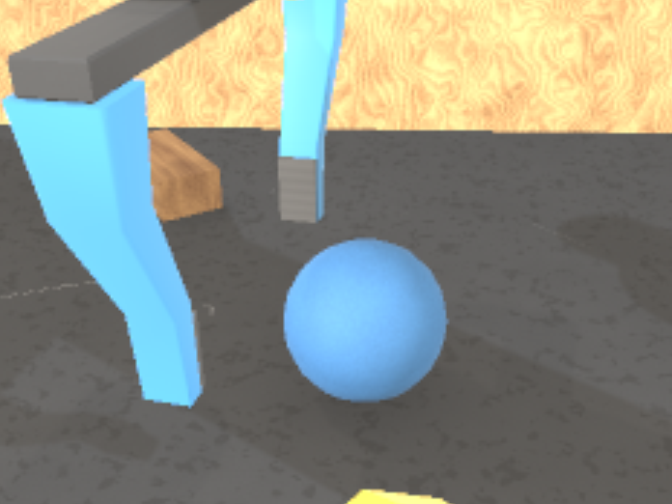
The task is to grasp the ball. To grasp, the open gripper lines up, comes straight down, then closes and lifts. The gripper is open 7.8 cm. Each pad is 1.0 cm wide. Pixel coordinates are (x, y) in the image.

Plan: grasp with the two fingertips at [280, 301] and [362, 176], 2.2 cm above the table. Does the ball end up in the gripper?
No
